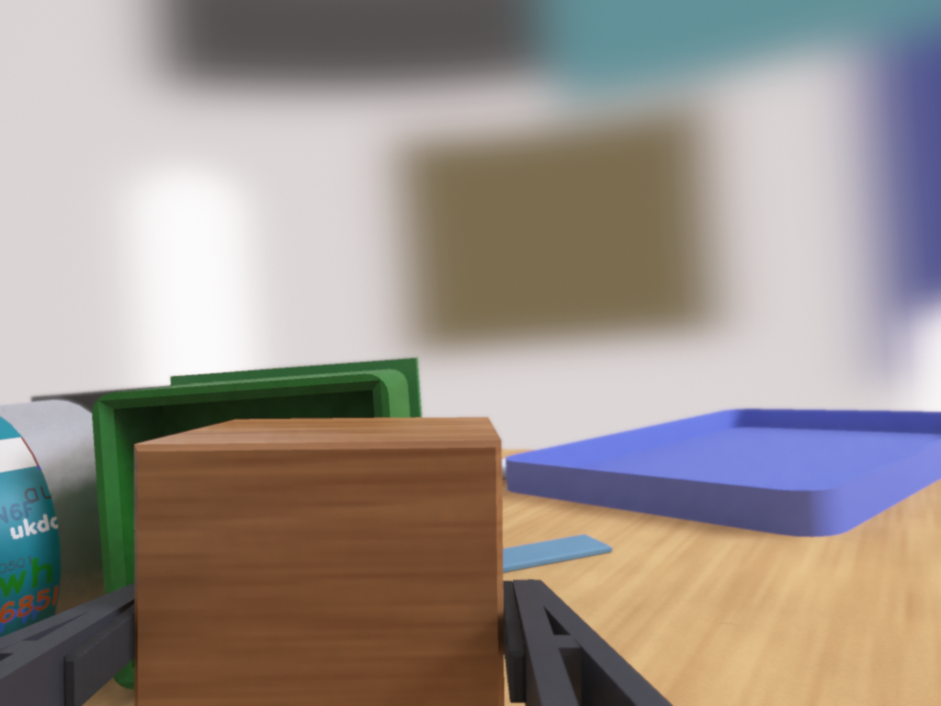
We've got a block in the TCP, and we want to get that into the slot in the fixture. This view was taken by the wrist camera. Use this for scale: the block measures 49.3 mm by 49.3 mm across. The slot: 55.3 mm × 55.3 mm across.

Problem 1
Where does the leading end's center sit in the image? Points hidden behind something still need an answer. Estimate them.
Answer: (363, 543)
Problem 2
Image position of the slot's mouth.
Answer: (249, 531)
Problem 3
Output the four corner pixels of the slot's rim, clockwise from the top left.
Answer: (108, 409), (371, 390), (390, 653), (127, 672)
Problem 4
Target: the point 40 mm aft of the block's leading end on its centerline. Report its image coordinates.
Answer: (323, 620)
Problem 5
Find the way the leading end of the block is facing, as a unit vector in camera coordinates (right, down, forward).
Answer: [-0.02, 0.02, 1.00]
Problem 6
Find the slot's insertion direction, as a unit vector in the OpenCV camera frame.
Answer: [0.00, 0.00, 1.00]
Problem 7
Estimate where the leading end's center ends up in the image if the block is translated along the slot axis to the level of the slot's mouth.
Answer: (370, 531)
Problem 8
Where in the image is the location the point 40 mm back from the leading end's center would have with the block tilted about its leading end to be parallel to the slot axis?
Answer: (318, 625)
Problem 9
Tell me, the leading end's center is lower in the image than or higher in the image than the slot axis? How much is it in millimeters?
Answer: 0.0 mm
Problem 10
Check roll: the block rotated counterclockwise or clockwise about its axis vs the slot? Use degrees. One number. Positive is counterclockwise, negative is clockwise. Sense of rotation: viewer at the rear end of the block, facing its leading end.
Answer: -4
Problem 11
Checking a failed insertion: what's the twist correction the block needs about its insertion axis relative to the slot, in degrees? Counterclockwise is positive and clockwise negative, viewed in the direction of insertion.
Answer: 4°
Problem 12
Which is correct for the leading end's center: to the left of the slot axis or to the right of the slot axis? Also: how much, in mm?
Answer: Right, 25.4 mm
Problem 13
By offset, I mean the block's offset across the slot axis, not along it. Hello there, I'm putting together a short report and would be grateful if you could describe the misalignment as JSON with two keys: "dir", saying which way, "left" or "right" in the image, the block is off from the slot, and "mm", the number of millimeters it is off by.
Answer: {"dir": "right", "mm": 25.4}
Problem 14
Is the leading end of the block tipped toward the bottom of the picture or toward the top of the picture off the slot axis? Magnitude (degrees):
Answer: Down, 1°
